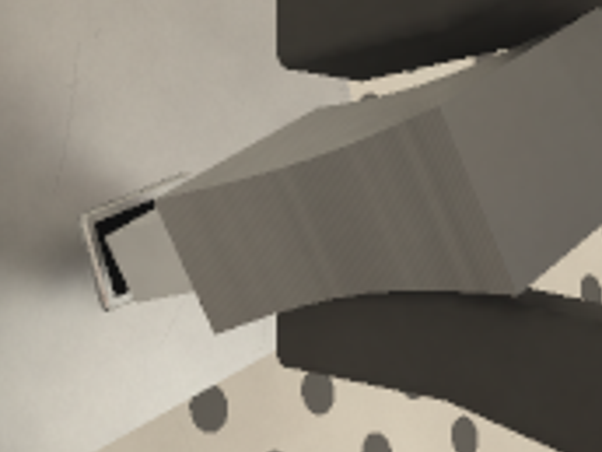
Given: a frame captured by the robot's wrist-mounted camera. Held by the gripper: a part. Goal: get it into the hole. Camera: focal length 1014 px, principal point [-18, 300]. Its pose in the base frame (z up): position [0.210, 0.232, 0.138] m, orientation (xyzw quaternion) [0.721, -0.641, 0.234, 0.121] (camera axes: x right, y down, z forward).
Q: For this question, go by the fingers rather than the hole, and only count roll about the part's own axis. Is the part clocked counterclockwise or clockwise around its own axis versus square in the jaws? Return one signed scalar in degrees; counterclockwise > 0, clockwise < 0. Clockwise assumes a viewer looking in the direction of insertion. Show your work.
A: Across its tip, its midline runs from [148, 213] to [176, 274]
Square in the fingers, that would run from [160, 210] to [165, 277]
So it's rolled about 26° counterclockwise
Answer: 26
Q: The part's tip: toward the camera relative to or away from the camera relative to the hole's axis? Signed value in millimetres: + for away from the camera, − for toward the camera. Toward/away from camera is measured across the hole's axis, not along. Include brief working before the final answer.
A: Tip at [162, 243], hole at [152, 239]
Gap along the axis ≈ 5.1 mm
Pushed straight in, it lands at [135, 245]
Its miss has a component of 17.2 px toward the camera
Scale that way ≈ 5.79 px/mm
Offset = 17.2 / 5.79 = 3.0 mm
Answer: -3.0
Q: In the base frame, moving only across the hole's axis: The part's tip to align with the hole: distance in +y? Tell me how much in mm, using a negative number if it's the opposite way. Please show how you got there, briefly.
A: Move down in the image ≈ -0.6 mm, along [-0.96, -0.24, -0.12]
Move away from the camera ≈ 3.0 mm, along [0.24, -0.97, -0.03]
y: -0.6 × -0.24 + 3.0 × -0.97 = -2.8 mm
Answer: -2.8
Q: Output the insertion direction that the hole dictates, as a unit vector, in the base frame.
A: [0.11, 0.06, -0.99]
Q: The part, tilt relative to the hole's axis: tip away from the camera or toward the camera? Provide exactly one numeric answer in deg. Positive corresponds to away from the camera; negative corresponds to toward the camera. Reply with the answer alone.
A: 3
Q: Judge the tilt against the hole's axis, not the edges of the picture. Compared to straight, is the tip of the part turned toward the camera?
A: No
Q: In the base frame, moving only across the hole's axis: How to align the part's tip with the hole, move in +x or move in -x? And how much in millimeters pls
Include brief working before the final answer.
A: Move down in the image ≈ -0.6 mm, along [-0.96, -0.24, -0.12]
Move away from the camera ≈ 3.0 mm, along [0.24, -0.97, -0.03]
x: -0.6 × -0.96 + 3.0 × 0.24 = 1.3 mm
Answer: +x, 1.3 mm
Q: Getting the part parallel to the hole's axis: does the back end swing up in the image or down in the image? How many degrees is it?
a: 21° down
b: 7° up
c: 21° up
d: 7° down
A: d
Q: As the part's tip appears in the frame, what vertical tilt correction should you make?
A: Tip tilted up
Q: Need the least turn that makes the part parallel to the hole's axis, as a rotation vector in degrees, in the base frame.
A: [5, -6, 0]
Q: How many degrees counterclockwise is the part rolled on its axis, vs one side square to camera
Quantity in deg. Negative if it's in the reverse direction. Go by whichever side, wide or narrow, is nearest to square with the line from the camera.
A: 13
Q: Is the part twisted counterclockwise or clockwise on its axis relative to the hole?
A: counterclockwise
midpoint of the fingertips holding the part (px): [324, 181]
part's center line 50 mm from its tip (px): [542, 143]
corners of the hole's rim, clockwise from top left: [93, 222], [188, 184], [207, 255], [114, 298]
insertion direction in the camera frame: [-0.53, 0.00, 0.85]
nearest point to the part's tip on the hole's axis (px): [179, 237]
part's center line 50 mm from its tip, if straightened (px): [568, 213]
